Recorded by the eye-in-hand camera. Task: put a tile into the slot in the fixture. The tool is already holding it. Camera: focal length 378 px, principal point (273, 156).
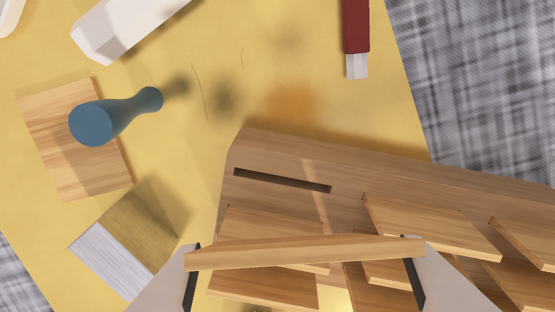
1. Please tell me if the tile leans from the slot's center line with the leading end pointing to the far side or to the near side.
Far side
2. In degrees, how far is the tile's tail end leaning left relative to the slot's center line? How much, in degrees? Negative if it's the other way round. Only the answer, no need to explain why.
-2
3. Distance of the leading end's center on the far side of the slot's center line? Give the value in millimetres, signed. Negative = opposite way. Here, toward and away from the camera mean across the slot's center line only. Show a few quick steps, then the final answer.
Leading end at (288, 241), slot at (282, 180)
Gap along the axis ≈ 55.1 mm
Pushed straight in, it lands at (288, 191)
Its miss has a component of 10.6 px to the far side
Scale that way ≈ 1.67 px/mm
Offset = 10.6 / 1.67 = 6.3 mm
Answer: +6.3
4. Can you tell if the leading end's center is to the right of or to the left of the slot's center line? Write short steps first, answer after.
Leading end at (288, 241), slot at (282, 180)
Gap along the axis ≈ 55.1 mm
Pushed straight in, it lands at (288, 191)
Its miss has a component of 5.9 px right
Scale that way ≈ 1.8 px/mm
Offset = 5.9 / 1.8 = 3.3 mm
Answer: Right
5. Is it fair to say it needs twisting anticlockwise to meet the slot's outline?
No
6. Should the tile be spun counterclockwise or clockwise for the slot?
Clockwise
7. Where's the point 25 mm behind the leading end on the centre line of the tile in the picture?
(291, 244)
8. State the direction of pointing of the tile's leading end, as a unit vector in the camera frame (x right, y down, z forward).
[-0.01, 0.18, 0.98]
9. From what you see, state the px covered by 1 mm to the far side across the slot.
1.7
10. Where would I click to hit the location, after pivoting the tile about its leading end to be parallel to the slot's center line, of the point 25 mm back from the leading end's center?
(288, 276)
